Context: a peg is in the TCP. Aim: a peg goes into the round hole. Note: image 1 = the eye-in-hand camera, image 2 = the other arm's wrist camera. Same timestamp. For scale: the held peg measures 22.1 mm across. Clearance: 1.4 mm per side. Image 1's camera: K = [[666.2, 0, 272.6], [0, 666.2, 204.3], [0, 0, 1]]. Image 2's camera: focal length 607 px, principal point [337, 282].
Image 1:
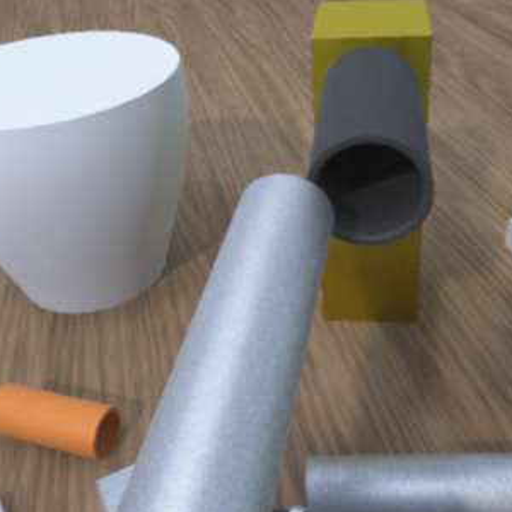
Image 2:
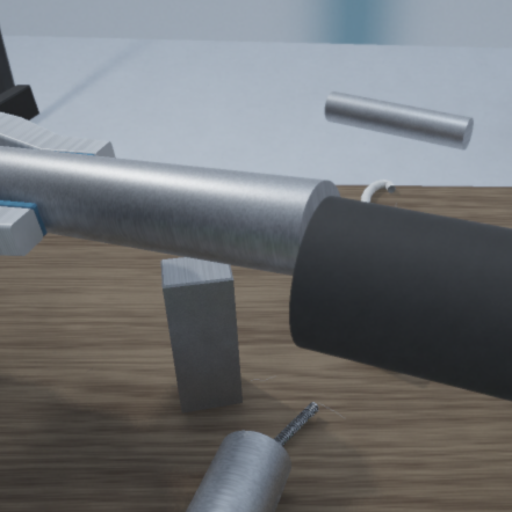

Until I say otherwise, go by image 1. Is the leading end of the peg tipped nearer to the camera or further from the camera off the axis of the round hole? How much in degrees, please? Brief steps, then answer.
If it were straight, the peg would be seen about 33° from end-on
It's seen about 41° from end-on
Its rear end leans 41 - 33 = 8° further from the camera, so its leading end points nearer to the camera
So: nearer, 8°

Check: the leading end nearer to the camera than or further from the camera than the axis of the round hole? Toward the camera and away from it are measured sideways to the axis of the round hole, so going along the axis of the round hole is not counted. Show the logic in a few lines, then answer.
Image 1: leading end at [286, 213], round hole at [369, 193]
Image 2: leading end at [322, 230], round hole at [318, 272]
Let g be the gap along the axis, d the offset away from image 1's camera, and s the offset to the right in image 1
s ≈ -18.4 mm
In image 1 it looks 4.8 mm out along the axis: 0.51 g + 0.85 d + 0.1 s = 4.8
In image 2 it looks 1.2 mm out along the axis: 0.96 g - 0.19 d + 0.21 s = 1.2
Solving: g = 6.1 mm, d = 4.2 mm
So: further

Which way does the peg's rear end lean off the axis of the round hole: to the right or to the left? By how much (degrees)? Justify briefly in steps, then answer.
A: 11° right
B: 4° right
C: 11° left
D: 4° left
Leading end at [286, 213]
50 mm back along its center line: [231, 394]
If it were straight, that would be at [253, 374]
The difference has a component of 21.7 px to the left
At about 5.85 px/mm, that's 21.7 / 5.85 = 3.7 mm
Its rear end leans asin(3.7 / 50) = 4° that way, so its leading end points to the right
So: D
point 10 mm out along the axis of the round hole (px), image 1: [368, 216]
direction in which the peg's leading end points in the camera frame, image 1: [0.21, -0.62, 0.76]
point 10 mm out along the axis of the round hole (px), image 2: [271, 261]
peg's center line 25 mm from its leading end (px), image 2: [227, 217]
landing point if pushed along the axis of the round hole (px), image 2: [348, 235]
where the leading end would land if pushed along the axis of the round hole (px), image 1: [289, 199]

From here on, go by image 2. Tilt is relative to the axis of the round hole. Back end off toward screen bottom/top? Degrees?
Toward screen bottom, 3°

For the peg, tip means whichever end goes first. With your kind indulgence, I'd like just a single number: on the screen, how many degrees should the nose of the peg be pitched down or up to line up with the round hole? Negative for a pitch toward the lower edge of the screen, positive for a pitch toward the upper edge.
-3°

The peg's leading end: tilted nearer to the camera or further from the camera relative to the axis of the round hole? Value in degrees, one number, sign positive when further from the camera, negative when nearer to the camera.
-8

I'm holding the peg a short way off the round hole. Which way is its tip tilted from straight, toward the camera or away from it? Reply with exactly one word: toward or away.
toward
